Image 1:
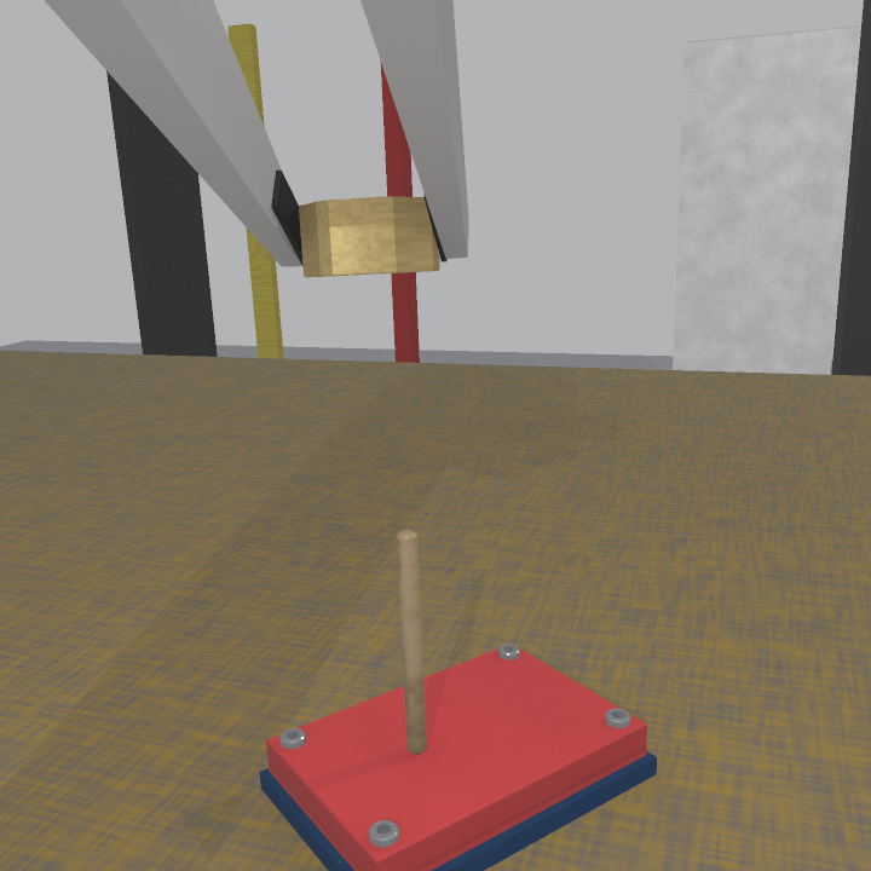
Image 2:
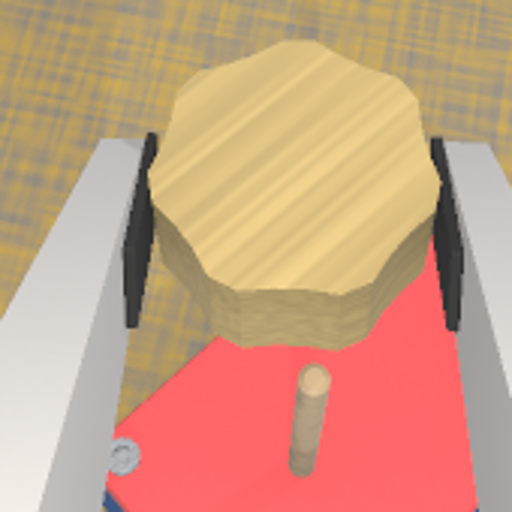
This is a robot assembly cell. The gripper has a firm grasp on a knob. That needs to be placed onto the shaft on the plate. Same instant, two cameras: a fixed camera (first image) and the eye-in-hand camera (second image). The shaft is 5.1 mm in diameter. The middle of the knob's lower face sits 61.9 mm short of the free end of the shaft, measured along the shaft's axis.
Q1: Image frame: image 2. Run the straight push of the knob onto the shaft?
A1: Not yet. Tilt the knob's rear end 5° towards the camera, pivoting on its lower end. Shift the knob 5 mm right. Then slide it straight on.
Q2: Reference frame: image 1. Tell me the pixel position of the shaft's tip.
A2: (406, 531)
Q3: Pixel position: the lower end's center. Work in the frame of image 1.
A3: (373, 274)
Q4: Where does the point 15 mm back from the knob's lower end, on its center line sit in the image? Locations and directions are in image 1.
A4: (369, 205)
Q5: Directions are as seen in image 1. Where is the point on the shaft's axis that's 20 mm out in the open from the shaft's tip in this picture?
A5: (402, 453)
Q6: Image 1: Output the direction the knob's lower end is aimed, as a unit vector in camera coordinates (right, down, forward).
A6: [0.05, 0.98, 0.19]
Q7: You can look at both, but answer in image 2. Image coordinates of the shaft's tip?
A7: (314, 378)
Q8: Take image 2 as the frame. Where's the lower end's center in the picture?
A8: (294, 227)
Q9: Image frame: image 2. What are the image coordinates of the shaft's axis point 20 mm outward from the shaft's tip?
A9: (320, 339)
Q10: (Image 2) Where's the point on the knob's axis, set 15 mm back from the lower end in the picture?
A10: (294, 165)
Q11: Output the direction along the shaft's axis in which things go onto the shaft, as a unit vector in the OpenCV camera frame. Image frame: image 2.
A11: [-0.03, 0.51, 0.86]
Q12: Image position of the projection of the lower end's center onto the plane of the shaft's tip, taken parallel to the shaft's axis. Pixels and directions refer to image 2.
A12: (282, 373)
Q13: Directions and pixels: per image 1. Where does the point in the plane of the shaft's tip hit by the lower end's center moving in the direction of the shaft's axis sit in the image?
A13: (387, 530)
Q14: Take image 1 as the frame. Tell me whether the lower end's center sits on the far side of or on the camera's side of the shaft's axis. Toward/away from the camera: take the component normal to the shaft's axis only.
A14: far side
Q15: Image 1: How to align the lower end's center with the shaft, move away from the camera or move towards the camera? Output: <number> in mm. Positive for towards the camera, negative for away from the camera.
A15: 2
